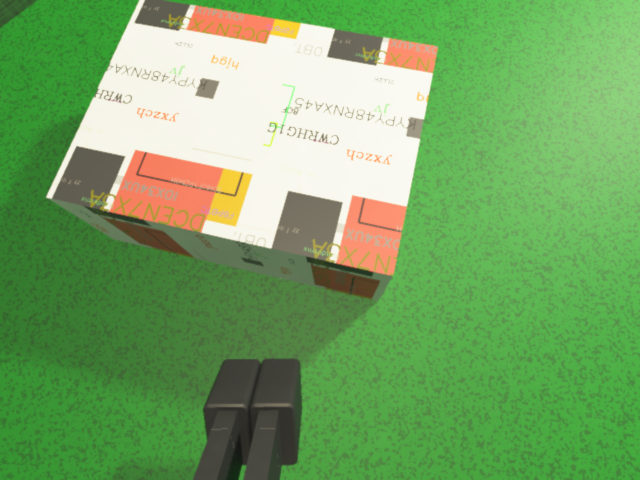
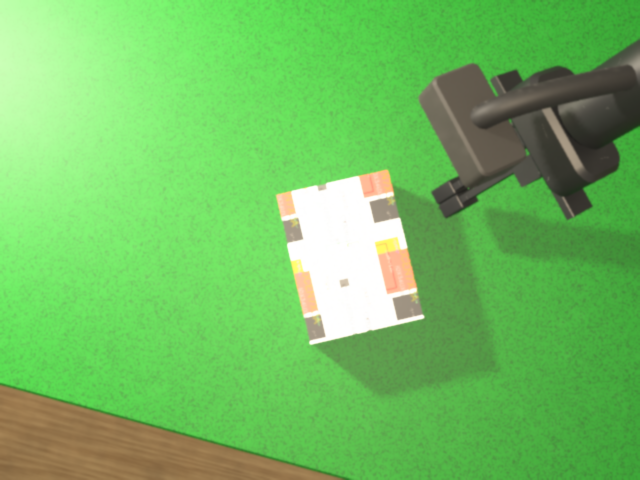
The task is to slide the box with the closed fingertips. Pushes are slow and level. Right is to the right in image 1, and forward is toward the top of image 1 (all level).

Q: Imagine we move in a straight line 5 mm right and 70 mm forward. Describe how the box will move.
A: It slides, and turns counterclockwise by about 20° (seen from above).

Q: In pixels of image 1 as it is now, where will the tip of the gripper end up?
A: [287, 166]

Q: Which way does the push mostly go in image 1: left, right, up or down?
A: up
